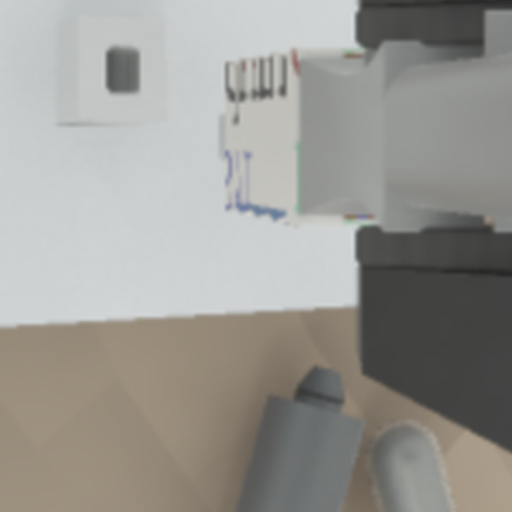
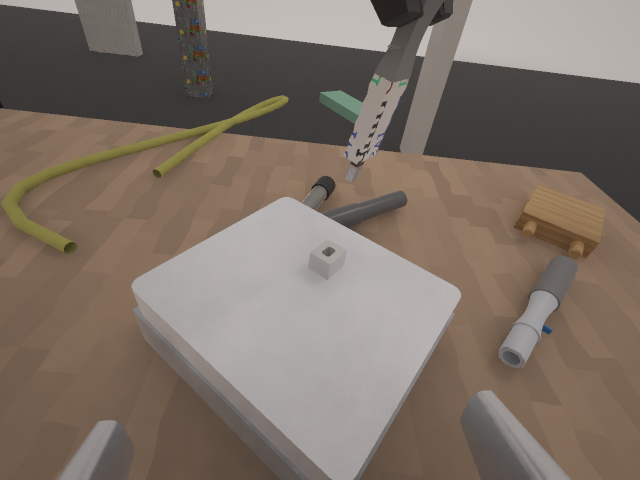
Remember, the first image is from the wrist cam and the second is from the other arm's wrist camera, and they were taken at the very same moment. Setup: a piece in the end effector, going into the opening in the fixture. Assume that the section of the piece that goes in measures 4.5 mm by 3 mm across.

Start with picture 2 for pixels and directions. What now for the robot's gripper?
Swing the piece's tail end 10 degrees left and 4 degrees farther from the camera, pivoting on its tip. Move the piece 0.0033 m left and 0.0072 m closer to the camera. Then guide it straight in.
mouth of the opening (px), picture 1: (123, 69)
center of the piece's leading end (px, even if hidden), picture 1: (233, 136)
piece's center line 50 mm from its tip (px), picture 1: (415, 136)
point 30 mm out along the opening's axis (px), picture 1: (234, 45)
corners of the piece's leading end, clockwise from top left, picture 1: (219, 115), (247, 115), (247, 157), (219, 157)
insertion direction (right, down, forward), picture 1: [-0.49, 0.03, 0.87]
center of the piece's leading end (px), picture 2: (350, 178)
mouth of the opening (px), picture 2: (328, 251)
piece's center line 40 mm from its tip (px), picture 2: (401, 54)
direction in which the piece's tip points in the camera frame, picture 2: [-0.26, 0.68, 0.69]
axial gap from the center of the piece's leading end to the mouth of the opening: 0.0280 m
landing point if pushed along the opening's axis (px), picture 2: (339, 240)
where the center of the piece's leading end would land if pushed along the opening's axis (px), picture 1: (130, 145)
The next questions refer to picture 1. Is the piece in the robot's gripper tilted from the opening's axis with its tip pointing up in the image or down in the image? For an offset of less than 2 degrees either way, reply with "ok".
ok
